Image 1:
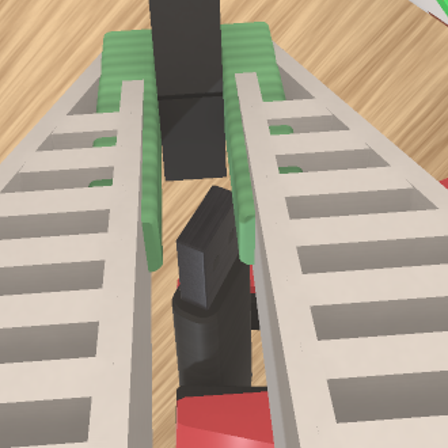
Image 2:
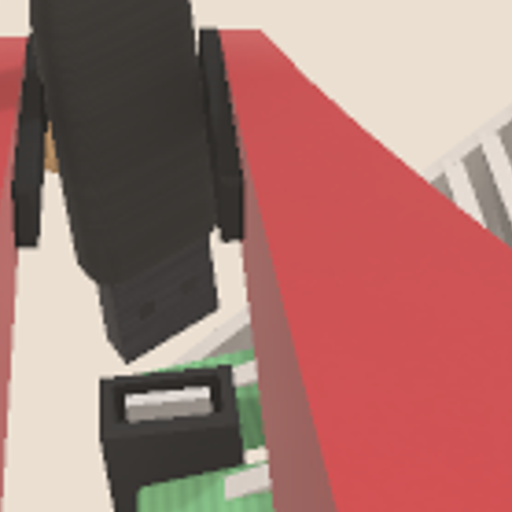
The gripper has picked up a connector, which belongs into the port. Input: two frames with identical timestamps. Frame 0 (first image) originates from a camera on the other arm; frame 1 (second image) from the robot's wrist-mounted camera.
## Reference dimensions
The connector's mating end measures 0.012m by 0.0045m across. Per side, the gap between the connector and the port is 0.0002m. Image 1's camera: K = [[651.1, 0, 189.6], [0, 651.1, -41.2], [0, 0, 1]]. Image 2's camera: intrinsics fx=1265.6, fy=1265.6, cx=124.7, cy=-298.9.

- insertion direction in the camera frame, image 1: [-0.05, -0.91, -0.41]
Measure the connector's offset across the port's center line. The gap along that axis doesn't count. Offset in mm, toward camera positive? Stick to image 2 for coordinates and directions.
1.6 mm
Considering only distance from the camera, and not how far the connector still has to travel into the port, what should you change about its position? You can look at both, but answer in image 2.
Move it farther from the camera
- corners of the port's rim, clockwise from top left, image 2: (112, 385), (219, 373), (223, 411), (112, 423)
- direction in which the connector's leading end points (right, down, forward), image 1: [-0.05, -0.91, -0.41]
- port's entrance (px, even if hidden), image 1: (193, 141)
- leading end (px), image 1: (208, 215)
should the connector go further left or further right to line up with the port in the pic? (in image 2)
further left
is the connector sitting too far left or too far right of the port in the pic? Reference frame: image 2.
too far right
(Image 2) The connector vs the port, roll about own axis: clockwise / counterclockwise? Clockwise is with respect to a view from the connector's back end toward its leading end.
counterclockwise
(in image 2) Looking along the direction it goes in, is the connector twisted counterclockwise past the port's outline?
Yes.
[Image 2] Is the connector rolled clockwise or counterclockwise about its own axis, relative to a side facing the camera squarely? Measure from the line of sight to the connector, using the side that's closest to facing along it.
counterclockwise
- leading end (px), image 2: (163, 324)
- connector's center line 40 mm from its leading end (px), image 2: (112, 15)
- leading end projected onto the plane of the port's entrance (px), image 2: (177, 408)
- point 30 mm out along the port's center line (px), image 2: (130, 189)
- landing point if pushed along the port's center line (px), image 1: (204, 146)
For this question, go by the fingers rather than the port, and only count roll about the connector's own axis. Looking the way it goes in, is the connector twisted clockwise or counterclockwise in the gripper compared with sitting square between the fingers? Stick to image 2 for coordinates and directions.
It's twisted counterclockwise in the gripper.
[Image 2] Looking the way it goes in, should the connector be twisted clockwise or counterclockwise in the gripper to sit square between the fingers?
It should be twisted clockwise in the gripper.
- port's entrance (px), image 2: (166, 398)
